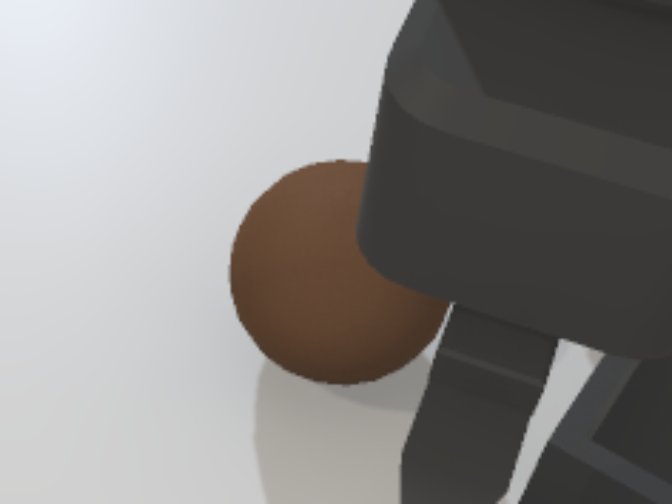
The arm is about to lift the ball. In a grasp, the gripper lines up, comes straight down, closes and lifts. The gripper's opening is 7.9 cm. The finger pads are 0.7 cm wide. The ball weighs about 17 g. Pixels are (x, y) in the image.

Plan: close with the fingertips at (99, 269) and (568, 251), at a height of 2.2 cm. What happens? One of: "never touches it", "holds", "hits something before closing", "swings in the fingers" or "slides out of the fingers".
holds
